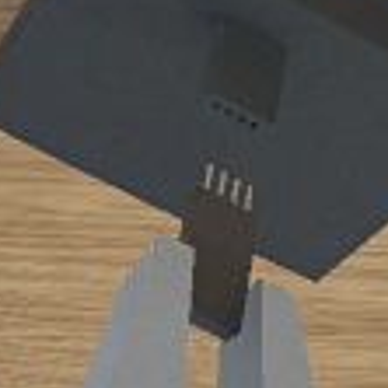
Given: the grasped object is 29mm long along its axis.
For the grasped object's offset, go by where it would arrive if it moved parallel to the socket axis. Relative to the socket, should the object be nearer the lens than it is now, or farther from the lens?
Farther

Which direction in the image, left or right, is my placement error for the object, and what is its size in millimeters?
Right, 1 mm
